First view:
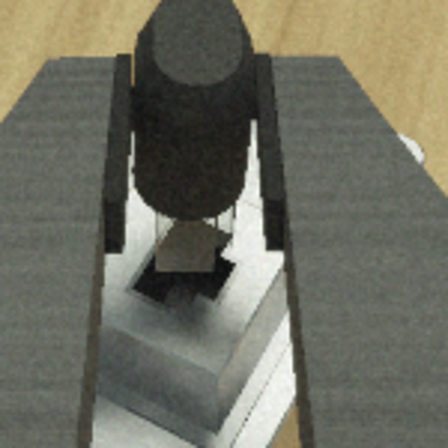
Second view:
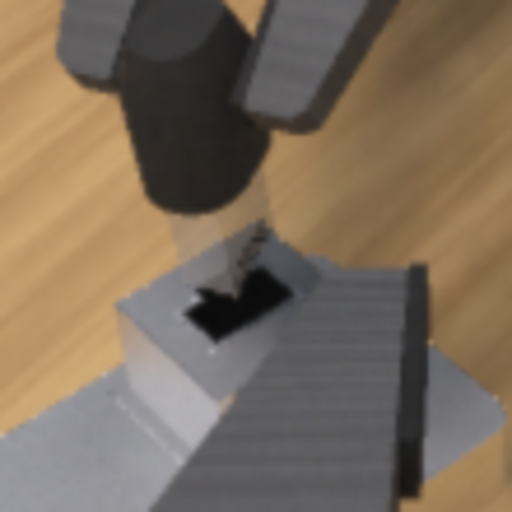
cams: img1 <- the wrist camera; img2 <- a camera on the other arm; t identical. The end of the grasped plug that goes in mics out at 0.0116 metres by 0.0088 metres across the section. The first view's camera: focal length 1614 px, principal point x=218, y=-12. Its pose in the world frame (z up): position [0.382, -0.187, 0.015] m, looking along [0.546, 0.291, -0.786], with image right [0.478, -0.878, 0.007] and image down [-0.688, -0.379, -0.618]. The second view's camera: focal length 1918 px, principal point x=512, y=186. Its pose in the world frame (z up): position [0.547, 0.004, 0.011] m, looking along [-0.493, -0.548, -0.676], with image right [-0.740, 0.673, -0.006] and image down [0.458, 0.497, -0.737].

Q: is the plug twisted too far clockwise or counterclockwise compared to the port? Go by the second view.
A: counterclockwise
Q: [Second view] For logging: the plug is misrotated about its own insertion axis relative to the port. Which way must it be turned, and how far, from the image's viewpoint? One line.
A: clockwise 29 degrees
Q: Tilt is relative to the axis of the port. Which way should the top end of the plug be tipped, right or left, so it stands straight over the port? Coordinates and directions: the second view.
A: It should be tipped right.
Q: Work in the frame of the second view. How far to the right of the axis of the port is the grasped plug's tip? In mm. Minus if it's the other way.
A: -0.1
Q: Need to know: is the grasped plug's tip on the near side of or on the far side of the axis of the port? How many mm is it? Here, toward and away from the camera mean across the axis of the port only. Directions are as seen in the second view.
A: Far side, 0.1 mm
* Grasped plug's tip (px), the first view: x=184, y=228
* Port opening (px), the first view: x=183, y=261
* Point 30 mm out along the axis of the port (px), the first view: x=180, y=123
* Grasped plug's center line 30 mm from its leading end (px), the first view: x=194, y=70
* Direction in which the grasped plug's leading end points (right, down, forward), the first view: [-0.05, 0.65, 0.76]
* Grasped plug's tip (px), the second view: x=230, y=256
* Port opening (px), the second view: x=239, y=304
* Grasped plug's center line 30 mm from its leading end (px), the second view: x=185, y=64
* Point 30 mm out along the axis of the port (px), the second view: x=211, y=116
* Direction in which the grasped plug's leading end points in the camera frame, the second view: [0.06, 0.72, 0.69]
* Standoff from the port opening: 8.0 mm
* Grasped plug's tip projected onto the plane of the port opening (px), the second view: x=237, y=303
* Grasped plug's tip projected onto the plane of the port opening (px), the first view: x=184, y=262
